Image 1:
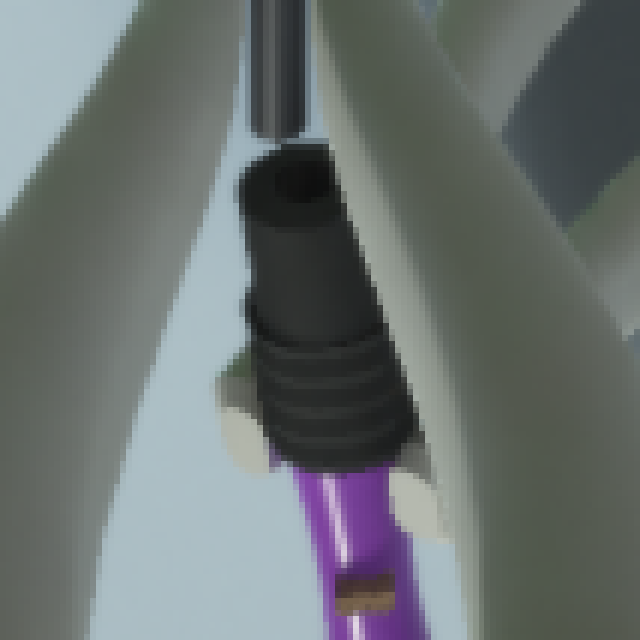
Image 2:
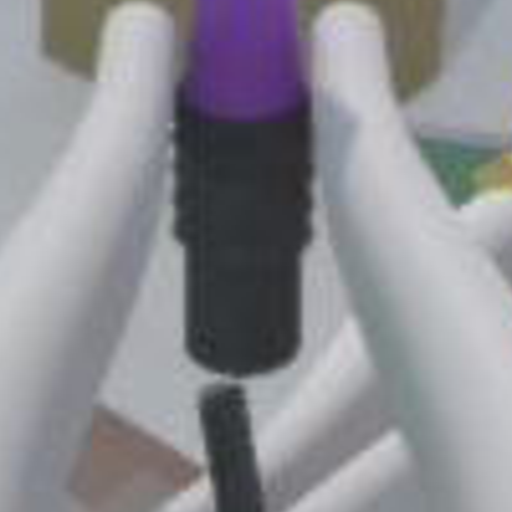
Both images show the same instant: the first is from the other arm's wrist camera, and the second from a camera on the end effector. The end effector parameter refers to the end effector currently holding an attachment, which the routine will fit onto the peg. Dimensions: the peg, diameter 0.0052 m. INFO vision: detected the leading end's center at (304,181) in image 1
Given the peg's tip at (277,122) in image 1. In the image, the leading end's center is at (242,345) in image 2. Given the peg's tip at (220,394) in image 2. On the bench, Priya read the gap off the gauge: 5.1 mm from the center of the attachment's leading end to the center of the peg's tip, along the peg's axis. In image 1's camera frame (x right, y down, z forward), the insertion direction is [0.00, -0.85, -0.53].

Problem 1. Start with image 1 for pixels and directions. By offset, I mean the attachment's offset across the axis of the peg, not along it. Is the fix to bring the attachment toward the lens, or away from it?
Away from the lens, 2 mm.
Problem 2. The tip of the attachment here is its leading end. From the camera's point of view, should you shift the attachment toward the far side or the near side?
The far side
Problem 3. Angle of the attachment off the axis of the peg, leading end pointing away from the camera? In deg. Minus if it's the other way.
4
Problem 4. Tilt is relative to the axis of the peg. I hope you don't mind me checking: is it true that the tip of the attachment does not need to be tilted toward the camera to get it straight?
No
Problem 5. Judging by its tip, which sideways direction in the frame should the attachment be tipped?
Right
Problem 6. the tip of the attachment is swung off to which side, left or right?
left
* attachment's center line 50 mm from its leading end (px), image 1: (369,586)
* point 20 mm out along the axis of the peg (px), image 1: (277,287)
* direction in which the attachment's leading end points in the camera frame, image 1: [-0.13, -0.88, -0.46]
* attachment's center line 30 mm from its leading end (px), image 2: (243,80)
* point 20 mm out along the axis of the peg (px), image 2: (191,224)
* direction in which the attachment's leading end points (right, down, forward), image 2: [-0.01, 0.95, 0.32]
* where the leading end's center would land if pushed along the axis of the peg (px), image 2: (249,388)
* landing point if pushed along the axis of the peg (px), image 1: (304,137)
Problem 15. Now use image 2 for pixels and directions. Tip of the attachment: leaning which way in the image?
Left
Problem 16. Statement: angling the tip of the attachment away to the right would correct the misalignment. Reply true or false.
true
